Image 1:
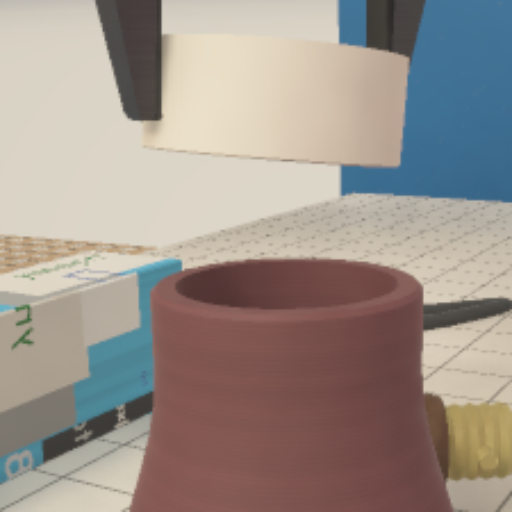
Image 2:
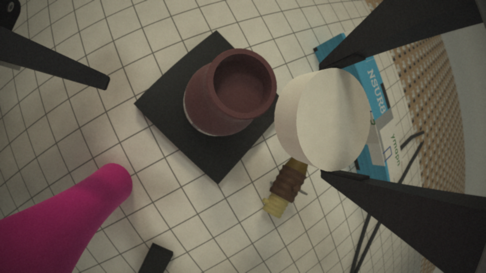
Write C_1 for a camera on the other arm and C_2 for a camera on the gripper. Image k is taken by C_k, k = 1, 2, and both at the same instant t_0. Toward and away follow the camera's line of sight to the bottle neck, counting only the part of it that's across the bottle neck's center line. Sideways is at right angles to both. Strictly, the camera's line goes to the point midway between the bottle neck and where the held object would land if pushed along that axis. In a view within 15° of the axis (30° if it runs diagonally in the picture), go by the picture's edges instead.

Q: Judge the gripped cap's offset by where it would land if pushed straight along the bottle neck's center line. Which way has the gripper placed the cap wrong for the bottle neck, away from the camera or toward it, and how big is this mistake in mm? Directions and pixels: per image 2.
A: Away from the camera, 20.3 mm.
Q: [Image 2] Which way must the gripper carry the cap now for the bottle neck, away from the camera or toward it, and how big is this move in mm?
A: Toward the camera, 20.3 mm.
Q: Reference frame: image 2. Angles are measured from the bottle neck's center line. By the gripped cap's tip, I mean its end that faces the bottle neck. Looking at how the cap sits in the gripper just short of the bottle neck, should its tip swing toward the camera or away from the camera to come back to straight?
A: Its tip should swing 2° toward the camera.
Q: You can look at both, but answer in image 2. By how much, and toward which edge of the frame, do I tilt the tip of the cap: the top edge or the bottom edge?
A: 6° toward the bottom edge
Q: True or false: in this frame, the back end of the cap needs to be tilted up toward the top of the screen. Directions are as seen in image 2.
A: True
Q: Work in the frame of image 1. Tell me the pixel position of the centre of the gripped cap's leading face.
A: (270, 155)
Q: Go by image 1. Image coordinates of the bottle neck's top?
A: (286, 282)
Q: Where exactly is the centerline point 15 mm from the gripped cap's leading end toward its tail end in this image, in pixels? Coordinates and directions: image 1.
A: (278, 56)
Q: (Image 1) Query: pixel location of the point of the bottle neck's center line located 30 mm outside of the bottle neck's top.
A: (282, 33)
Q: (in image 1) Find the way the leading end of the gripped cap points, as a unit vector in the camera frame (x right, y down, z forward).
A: [-0.08, 0.98, 0.17]
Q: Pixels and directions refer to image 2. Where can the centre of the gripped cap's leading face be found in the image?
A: (313, 118)
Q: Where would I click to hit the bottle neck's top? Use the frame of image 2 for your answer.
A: (243, 82)
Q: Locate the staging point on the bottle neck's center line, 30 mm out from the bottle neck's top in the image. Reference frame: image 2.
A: (275, 60)
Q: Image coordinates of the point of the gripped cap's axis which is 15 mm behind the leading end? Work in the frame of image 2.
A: (337, 120)
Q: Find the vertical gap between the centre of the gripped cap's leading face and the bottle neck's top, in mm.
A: 12.6 mm
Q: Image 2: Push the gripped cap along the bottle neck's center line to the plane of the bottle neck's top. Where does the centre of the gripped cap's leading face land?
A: (297, 120)
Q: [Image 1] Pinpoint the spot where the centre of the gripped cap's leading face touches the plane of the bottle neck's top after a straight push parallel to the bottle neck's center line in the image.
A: (271, 238)
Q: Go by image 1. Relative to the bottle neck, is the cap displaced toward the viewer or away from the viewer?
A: Away from the viewer
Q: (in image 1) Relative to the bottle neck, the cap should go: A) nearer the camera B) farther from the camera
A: A
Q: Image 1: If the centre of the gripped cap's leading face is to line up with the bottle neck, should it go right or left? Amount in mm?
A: right, 1.9 mm
